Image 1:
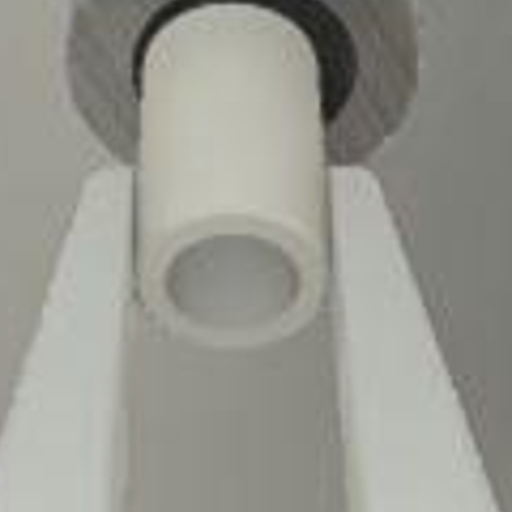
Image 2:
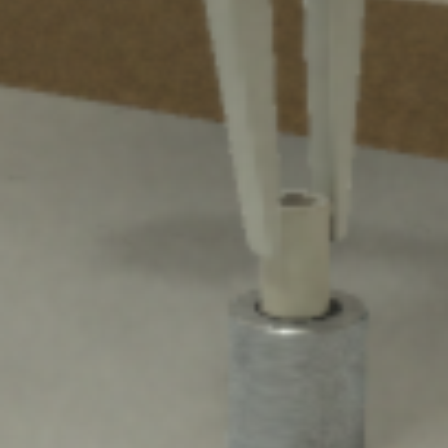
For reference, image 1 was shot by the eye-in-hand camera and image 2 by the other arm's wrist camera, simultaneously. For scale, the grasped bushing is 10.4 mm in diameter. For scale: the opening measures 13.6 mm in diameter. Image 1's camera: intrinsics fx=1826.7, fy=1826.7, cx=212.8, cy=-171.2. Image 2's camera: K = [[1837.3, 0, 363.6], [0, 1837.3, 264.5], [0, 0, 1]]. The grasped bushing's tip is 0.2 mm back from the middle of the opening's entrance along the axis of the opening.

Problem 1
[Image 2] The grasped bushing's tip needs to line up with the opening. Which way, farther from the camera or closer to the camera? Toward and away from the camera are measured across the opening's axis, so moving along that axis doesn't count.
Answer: Farther
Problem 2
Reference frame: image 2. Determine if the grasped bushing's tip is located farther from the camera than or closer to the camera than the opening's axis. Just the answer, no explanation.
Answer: Closer
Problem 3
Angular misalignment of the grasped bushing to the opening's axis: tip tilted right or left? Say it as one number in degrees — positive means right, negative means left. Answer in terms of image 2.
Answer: 0
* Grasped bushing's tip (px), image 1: (230, 72)
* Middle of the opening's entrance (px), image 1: (244, 69)
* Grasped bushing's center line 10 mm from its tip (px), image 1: (231, 189)
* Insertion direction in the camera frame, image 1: [0.00, -0.53, 0.85]
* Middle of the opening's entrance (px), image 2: (298, 306)
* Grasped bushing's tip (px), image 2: (294, 307)
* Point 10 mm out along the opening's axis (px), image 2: (299, 244)
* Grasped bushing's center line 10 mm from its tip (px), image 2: (295, 244)
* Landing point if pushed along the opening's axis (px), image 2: (294, 308)
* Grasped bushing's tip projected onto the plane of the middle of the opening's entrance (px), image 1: (230, 70)
